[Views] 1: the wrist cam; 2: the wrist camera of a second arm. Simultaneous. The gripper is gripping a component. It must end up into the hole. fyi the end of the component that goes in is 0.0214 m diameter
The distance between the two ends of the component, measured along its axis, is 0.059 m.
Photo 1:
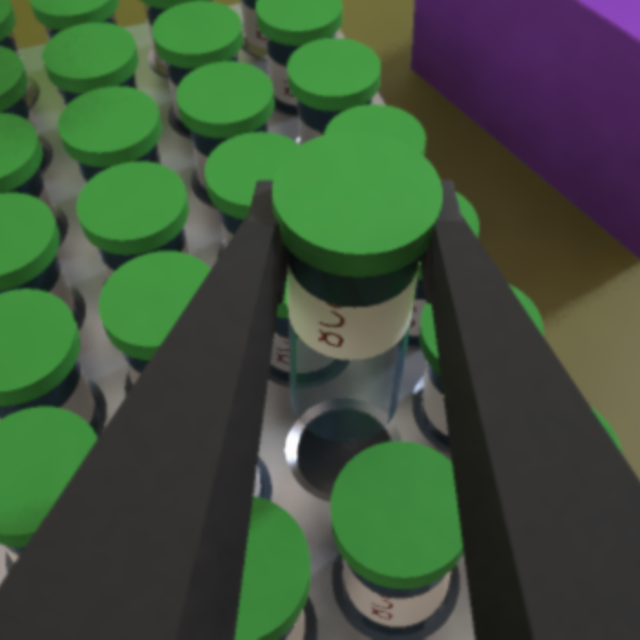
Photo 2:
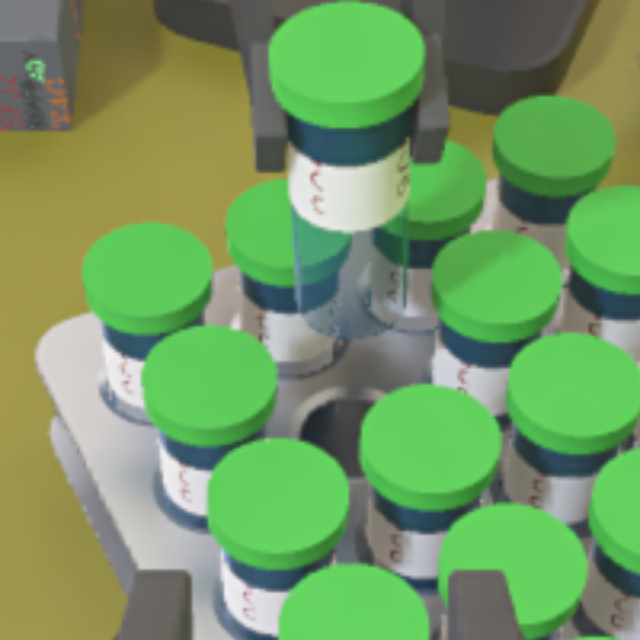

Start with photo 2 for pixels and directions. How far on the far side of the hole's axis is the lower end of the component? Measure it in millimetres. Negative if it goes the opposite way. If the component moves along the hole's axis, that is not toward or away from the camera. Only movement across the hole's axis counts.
6.1
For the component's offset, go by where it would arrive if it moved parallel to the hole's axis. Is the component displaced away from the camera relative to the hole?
Yes
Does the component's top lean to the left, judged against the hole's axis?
Yes
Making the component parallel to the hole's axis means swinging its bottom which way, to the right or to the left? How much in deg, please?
2° left
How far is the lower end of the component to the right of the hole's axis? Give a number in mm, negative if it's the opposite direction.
-1.1
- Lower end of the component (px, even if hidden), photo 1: [344, 395]
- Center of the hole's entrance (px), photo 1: [344, 448]
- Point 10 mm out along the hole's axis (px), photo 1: [344, 426]
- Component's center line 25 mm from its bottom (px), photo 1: [349, 320]
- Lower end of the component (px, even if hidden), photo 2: [351, 302]
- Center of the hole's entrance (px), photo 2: [352, 433]
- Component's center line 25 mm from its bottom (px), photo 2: [349, 205]
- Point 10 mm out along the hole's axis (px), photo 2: [353, 402]
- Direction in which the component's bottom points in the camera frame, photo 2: [0.03, 0.55, 0.83]
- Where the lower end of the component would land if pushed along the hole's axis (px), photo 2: [347, 411]
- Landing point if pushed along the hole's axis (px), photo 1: [345, 473]
